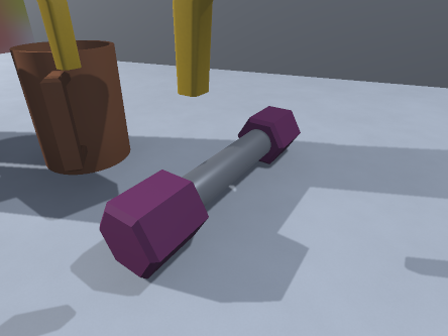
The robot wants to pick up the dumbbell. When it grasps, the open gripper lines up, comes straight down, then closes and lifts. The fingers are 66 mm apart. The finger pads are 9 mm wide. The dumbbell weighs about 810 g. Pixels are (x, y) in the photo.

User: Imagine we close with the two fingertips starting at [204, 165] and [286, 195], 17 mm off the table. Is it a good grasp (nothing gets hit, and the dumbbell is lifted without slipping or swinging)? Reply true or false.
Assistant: true
